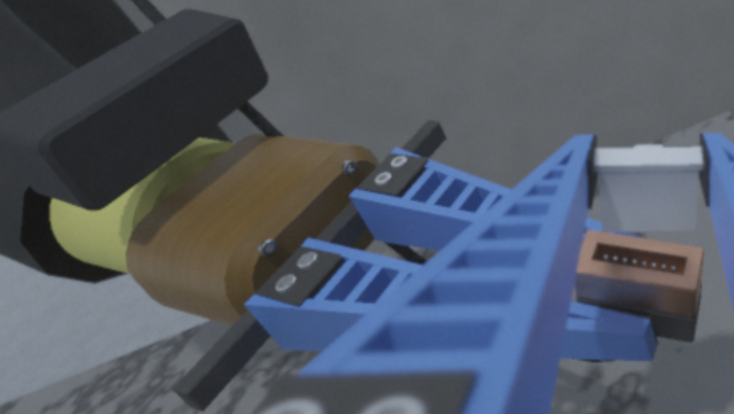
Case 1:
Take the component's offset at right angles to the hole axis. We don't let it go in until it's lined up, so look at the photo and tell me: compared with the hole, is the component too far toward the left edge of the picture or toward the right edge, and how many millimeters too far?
Toward the right edge, 2.4 mm

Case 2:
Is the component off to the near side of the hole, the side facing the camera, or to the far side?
far

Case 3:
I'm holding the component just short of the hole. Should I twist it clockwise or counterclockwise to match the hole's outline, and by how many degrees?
Clockwise, 13 degrees.

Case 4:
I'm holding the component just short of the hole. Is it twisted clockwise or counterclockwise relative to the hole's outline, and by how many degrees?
Counterclockwise, 13 degrees.

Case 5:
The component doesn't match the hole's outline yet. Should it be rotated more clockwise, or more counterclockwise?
It should be rotated more clockwise.
